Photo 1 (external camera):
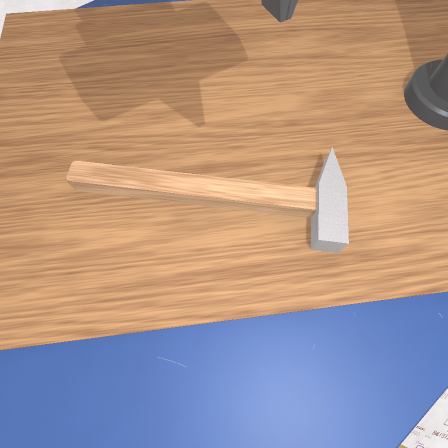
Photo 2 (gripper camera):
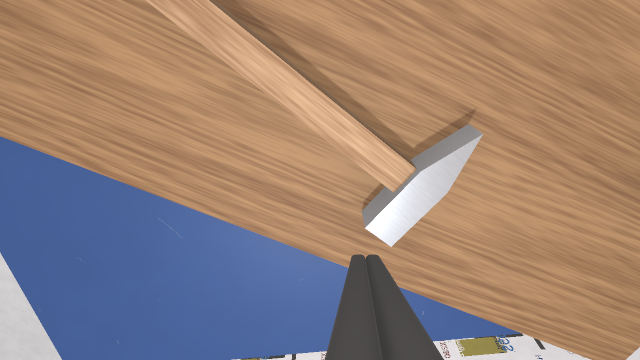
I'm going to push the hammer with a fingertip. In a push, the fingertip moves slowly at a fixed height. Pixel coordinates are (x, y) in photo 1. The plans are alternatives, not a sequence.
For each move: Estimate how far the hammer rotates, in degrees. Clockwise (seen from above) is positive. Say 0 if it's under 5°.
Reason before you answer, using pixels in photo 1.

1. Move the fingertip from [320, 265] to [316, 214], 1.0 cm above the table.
Center of mass: [309, 204]
Looking along the push, its line passes 0.7 cm right of the center of mass.
Pushing on the right turns it counterclockwise.
Answer: -9

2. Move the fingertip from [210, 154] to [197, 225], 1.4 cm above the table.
Center of mass: [309, 204]
Looking along the push, its line passes 10.0 cm right of the center of mass.
Pushing on the right turns it counterclockwise.
Answer: -28
